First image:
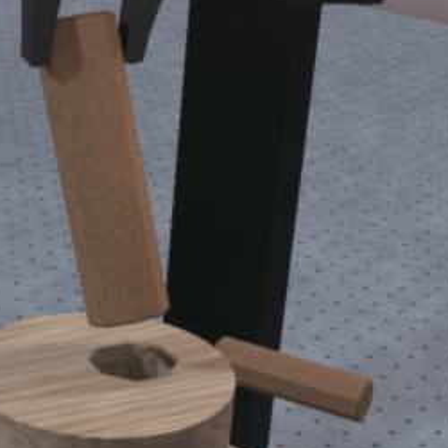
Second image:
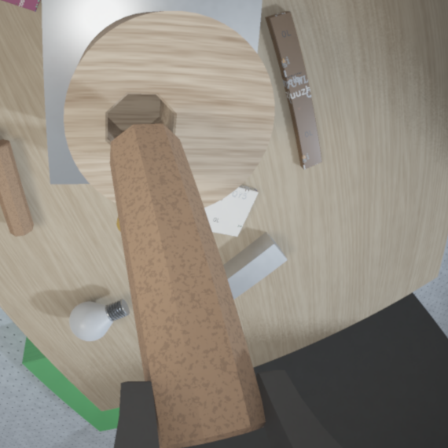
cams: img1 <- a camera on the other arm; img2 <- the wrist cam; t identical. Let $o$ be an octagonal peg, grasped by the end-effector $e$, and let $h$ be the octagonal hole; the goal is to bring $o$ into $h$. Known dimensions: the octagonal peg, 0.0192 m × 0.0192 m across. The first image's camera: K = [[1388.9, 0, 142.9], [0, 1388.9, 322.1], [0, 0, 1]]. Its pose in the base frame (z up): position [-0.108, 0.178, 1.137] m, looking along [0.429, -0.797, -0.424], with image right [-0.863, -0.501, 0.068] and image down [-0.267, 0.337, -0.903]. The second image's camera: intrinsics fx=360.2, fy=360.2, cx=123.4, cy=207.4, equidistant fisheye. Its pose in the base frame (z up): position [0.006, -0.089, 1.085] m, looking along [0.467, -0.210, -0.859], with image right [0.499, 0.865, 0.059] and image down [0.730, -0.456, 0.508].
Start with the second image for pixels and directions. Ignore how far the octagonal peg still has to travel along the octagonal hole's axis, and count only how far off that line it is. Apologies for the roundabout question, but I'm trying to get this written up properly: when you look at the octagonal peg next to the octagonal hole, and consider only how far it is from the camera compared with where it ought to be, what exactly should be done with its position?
Move it closer to the camera

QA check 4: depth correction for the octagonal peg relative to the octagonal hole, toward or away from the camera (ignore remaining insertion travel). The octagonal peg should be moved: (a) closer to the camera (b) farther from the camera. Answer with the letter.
a

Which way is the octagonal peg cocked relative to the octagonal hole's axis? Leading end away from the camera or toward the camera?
Toward
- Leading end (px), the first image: [129, 318]
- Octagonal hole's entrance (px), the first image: [133, 359]
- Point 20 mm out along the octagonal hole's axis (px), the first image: [138, 287]
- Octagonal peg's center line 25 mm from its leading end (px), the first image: [110, 220]
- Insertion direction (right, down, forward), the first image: [-0.07, 0.90, 0.42]
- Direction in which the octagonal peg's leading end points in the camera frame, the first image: [0.18, 0.97, 0.16]
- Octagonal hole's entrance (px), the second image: [140, 126]
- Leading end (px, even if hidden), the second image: [143, 149]
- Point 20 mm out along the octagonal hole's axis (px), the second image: [149, 151]
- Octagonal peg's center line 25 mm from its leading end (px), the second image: [162, 220]
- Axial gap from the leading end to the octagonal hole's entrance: 9.9 mm
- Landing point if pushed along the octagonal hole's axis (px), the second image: [140, 137]
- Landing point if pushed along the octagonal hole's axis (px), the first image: [127, 354]

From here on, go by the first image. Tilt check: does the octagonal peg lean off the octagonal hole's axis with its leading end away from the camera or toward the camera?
Toward

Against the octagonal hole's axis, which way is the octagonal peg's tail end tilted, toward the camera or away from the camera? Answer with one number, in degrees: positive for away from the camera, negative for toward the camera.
16
